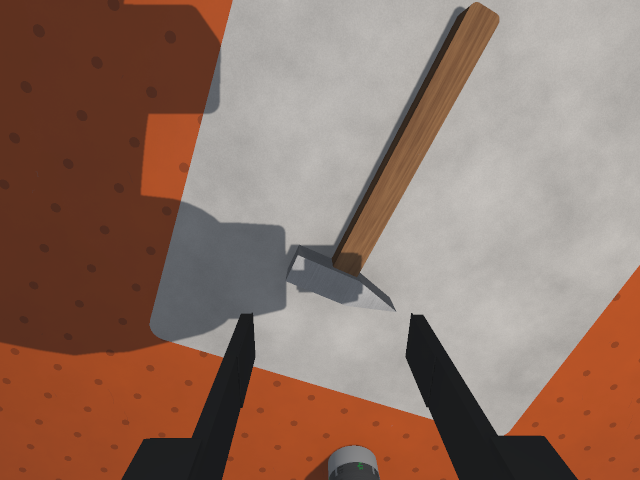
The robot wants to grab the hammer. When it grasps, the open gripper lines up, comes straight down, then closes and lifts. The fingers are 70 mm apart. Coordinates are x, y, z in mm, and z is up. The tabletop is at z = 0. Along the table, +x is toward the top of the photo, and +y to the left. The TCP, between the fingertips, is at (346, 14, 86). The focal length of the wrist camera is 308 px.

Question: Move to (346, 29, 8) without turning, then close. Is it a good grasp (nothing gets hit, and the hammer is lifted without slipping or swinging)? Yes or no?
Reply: No
